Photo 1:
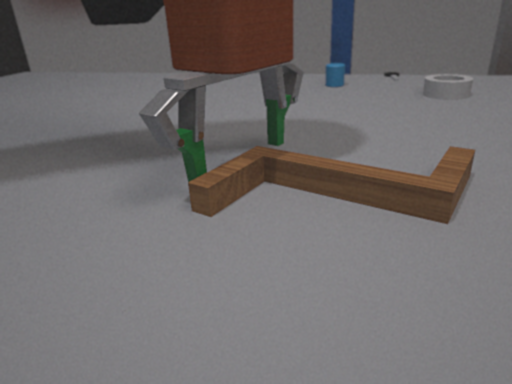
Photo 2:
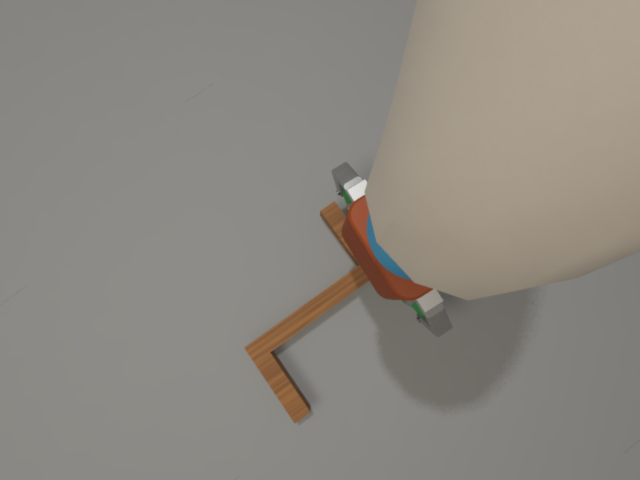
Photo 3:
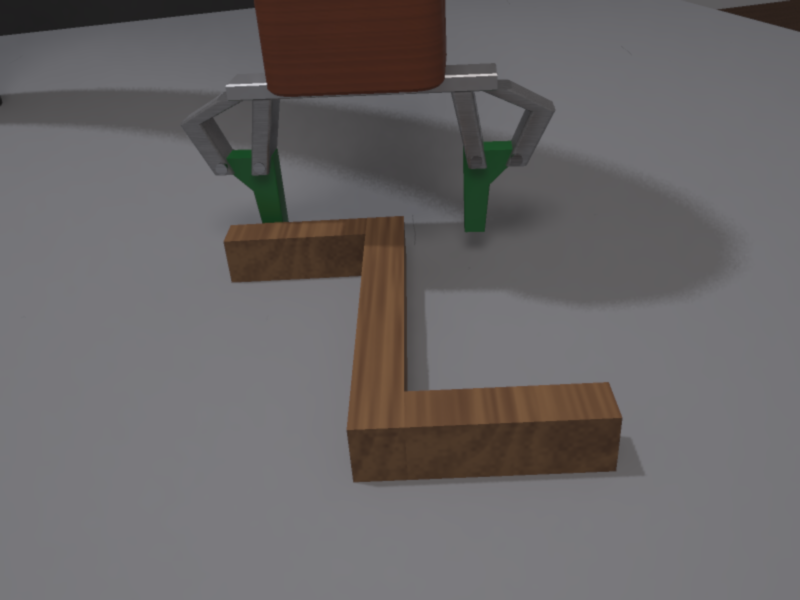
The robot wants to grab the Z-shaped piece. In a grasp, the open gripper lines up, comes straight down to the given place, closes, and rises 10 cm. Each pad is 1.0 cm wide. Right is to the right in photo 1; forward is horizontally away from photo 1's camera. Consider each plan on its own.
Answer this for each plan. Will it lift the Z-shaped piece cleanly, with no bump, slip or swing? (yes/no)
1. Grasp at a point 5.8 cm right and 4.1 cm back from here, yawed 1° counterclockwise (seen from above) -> yes
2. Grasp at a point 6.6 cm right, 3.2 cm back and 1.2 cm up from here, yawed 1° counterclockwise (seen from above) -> no
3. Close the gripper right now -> no
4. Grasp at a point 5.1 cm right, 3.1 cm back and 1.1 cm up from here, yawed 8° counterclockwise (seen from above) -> no
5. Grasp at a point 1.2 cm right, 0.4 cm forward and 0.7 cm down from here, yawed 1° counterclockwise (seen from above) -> no
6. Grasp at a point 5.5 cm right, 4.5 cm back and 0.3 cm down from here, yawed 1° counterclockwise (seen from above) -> yes
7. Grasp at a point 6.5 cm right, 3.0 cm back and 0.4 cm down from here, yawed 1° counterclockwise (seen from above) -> yes
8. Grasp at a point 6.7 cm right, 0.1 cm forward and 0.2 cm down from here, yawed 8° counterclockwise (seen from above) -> no
